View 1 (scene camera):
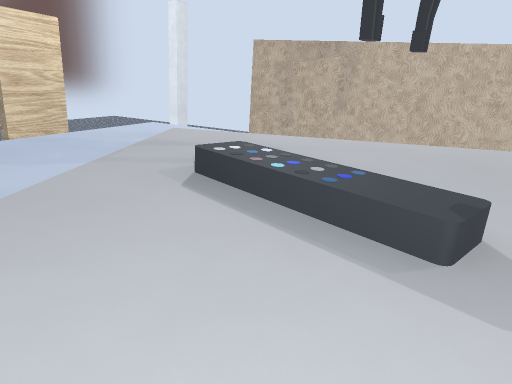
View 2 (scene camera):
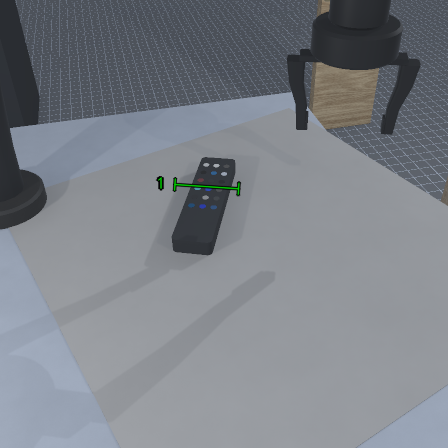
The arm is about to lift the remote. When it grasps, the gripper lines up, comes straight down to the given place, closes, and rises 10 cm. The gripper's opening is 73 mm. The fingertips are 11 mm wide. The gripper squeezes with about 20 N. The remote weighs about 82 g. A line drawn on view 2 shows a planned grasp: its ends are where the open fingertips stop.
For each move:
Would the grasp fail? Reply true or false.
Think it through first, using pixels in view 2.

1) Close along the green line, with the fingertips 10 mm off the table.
Open fingertips: (174, 184) and (238, 188)
Way in: clear.
The fingers overlap it by 7 mm from their tips.
Width at the pads: 40 mm
Once gripped, the pads press on it head-on.
Weight: about 82 g
Center of mass: (206, 201), 27 mm horizontally from the middle of where it's gripped
The pads can hold that.
Answer: false
